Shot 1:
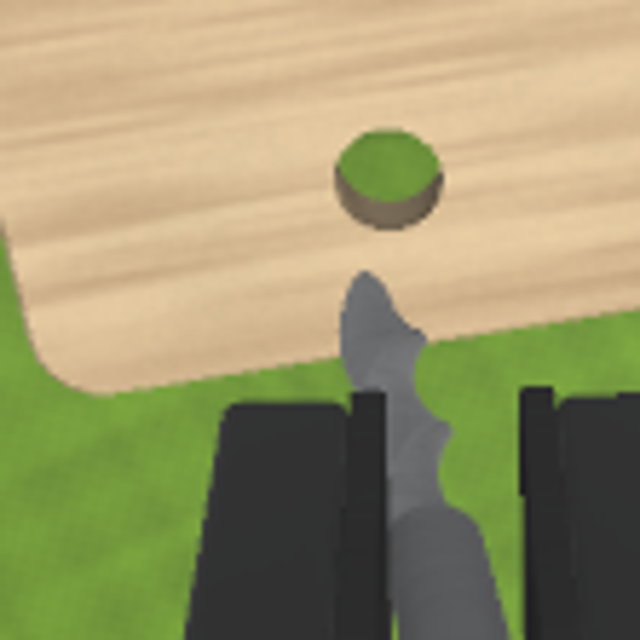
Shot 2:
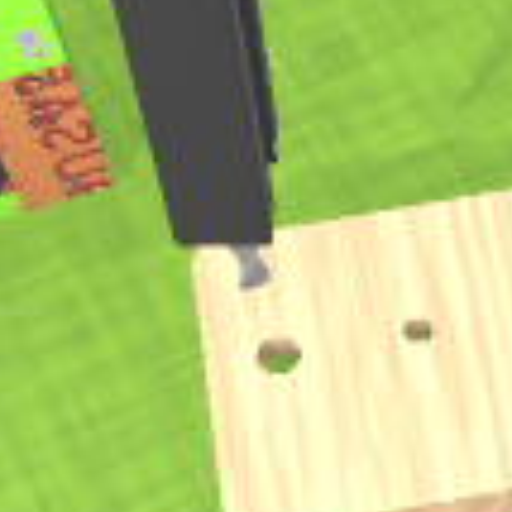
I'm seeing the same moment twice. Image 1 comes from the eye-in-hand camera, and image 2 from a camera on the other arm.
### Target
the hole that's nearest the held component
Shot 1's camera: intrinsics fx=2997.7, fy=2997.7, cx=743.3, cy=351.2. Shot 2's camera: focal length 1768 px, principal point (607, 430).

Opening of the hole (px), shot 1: (388, 180)
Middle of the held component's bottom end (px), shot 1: (375, 309)
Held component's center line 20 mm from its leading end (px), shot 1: (410, 453)
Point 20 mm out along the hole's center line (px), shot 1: (384, 299)
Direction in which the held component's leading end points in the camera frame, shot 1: [-0.20, -0.39, 0.90]
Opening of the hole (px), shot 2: (278, 355)
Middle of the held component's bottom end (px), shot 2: (254, 281)
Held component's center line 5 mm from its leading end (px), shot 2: (248, 264)
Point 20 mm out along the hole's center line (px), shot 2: (258, 284)
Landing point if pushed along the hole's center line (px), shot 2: (275, 352)
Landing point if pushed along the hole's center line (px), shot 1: (380, 188)
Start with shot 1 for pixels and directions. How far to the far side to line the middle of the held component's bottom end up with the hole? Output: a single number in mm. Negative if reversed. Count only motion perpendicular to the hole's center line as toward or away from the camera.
-1
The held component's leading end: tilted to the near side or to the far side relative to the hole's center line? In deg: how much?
1° to the far side
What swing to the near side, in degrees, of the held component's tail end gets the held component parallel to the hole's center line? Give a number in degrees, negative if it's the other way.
-1
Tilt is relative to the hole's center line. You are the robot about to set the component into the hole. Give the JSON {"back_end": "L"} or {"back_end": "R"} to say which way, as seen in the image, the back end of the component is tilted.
{"back_end": "R"}
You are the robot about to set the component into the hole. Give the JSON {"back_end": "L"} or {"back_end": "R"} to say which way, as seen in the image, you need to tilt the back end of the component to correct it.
{"back_end": "L"}
